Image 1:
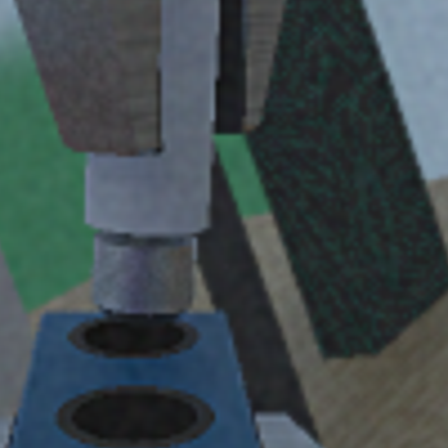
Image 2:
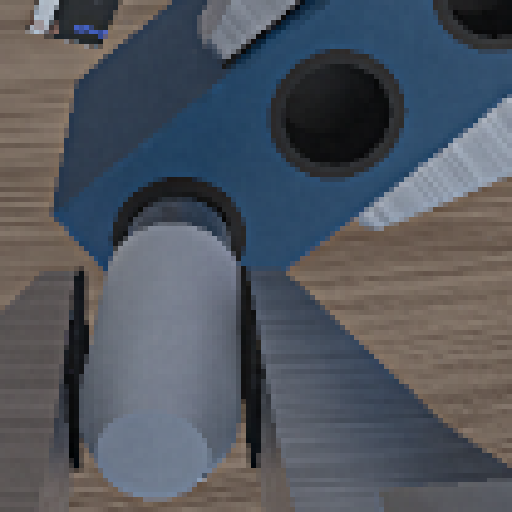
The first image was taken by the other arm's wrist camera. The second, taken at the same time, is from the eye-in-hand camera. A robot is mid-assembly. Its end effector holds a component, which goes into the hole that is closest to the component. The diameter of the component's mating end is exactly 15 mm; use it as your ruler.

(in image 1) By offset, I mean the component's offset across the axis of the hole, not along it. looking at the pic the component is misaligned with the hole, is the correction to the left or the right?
to the left
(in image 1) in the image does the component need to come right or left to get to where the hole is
left
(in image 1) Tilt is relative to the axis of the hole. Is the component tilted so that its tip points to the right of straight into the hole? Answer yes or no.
no
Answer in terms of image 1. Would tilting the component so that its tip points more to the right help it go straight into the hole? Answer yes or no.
yes
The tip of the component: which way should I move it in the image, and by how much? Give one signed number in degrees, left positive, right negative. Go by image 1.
-3°
